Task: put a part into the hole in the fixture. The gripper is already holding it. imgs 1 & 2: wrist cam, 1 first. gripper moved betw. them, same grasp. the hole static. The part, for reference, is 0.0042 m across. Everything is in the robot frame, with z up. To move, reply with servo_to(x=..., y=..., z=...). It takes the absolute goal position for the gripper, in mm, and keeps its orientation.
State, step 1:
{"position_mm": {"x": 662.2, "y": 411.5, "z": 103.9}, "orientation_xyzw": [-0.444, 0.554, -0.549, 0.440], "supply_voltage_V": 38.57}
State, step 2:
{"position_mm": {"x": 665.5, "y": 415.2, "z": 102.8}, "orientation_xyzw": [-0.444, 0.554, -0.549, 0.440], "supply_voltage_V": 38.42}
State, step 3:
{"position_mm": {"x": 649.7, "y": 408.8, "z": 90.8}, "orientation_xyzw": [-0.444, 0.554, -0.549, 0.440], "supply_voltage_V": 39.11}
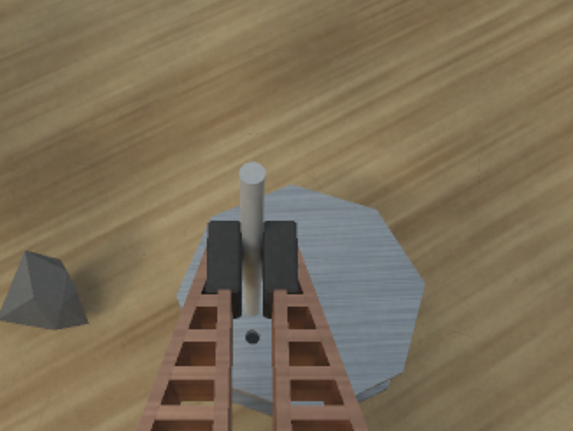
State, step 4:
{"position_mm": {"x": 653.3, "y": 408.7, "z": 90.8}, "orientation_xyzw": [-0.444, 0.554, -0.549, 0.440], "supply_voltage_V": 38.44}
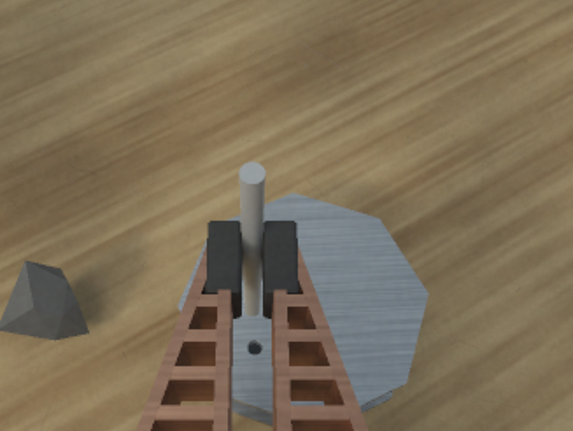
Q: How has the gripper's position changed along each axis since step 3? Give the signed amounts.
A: {"x": 3.6, "y": -0.1, "z": 0.0}
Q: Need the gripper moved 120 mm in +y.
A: servo_to(x=653.3, y=528.7, z=90.8)
